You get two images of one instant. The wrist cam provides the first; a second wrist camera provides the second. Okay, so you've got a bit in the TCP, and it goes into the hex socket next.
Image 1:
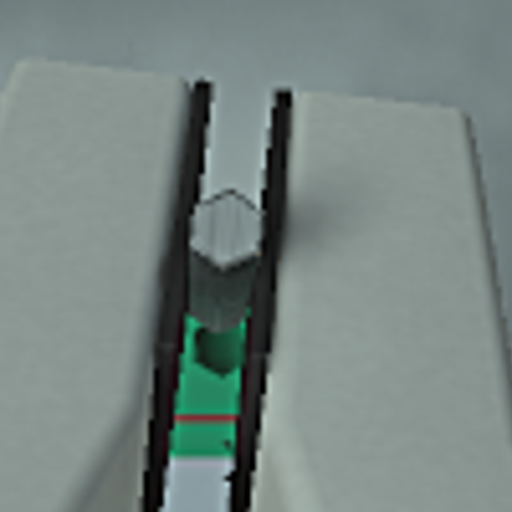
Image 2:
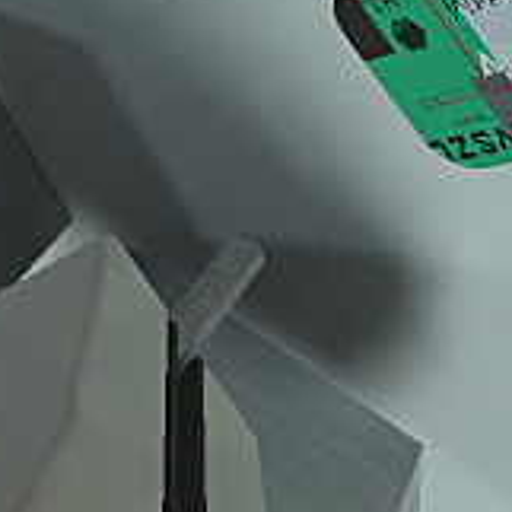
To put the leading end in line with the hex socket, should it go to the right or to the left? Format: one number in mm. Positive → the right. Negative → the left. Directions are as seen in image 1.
0.6
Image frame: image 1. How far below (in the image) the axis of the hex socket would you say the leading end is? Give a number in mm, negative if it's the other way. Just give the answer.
-0.1
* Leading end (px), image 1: (218, 304)
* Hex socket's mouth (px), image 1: (222, 345)
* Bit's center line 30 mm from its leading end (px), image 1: (225, 243)
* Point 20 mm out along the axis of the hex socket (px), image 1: (226, 321)
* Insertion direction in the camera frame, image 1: [-0.03, 0.11, 0.99]
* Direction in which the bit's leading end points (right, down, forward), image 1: [-0.03, 0.11, 0.99]
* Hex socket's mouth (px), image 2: (408, 34)
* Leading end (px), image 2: (249, 248)
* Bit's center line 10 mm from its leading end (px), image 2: (184, 331)
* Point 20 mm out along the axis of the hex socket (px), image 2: (305, 166)
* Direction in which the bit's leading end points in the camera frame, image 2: [0.56, -0.54, 0.63]
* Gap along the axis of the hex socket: 30.1 mm
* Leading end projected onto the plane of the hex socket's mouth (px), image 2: (410, 39)
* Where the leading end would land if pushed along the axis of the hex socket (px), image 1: (214, 344)
